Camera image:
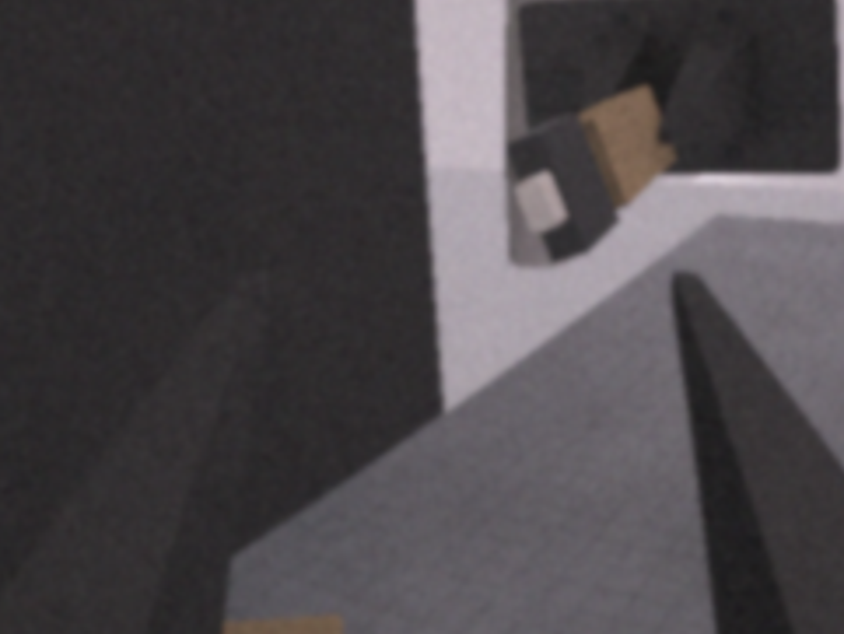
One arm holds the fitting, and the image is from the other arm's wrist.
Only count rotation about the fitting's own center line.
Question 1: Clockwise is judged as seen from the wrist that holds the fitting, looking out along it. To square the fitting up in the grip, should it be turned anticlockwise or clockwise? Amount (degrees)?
19 deg anticlockwise
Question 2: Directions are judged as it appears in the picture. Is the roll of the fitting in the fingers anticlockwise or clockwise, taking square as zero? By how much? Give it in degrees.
19 deg anticlockwise
